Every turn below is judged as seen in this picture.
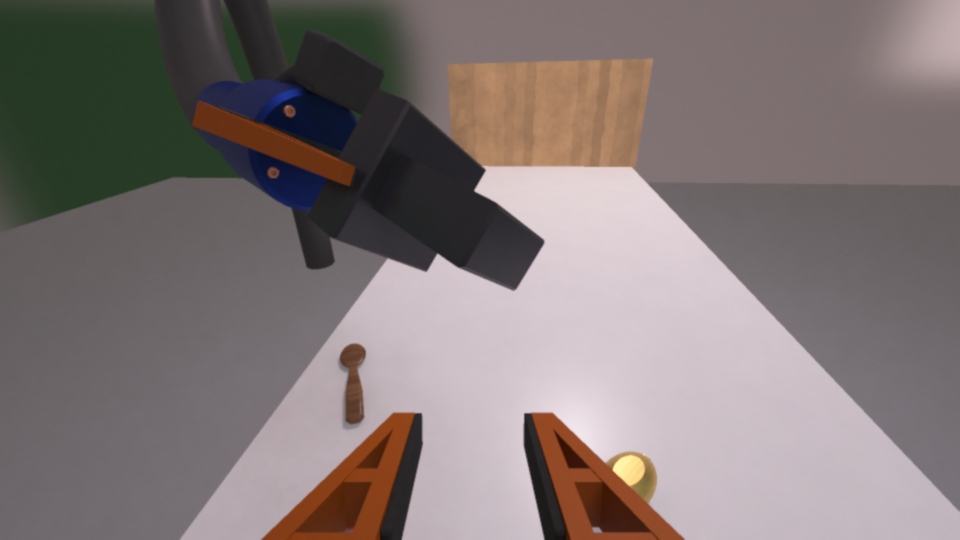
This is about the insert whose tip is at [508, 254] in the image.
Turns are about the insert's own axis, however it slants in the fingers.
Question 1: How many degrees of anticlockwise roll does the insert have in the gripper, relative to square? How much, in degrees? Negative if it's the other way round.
-10
